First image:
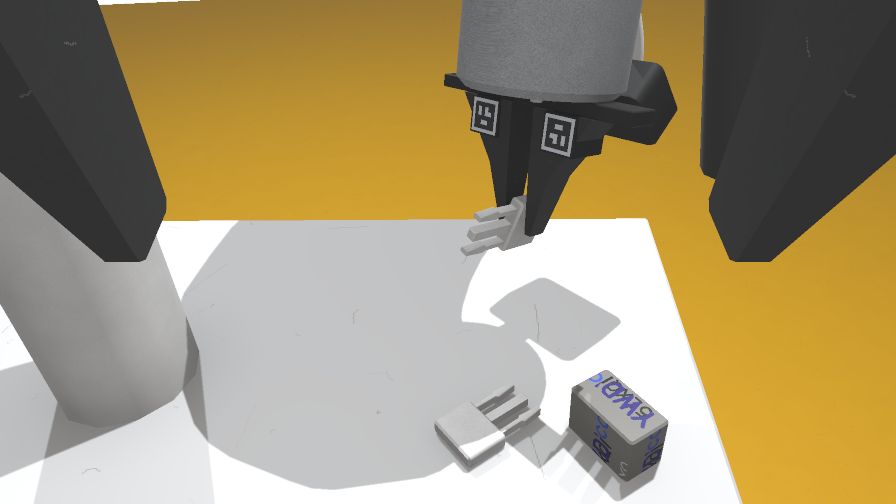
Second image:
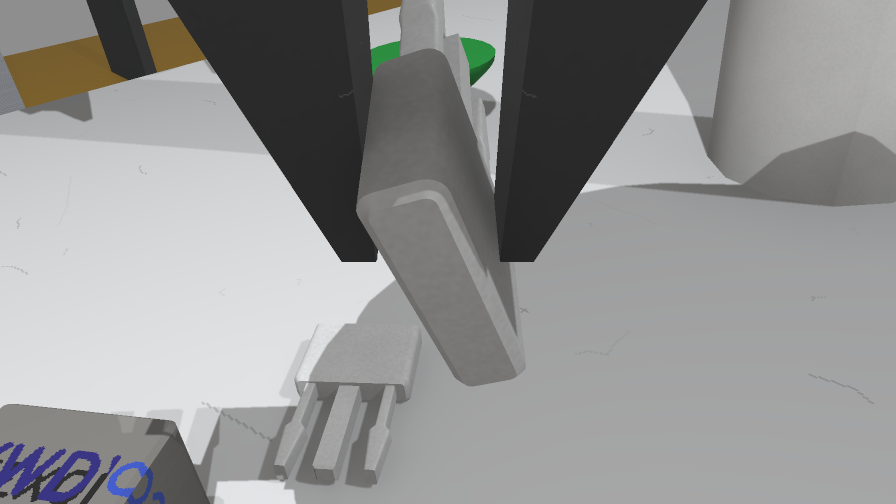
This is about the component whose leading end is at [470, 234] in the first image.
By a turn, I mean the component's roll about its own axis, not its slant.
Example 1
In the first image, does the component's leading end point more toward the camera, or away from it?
Toward
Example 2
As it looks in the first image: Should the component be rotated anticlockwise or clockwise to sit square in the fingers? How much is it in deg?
Anticlockwise, 19°
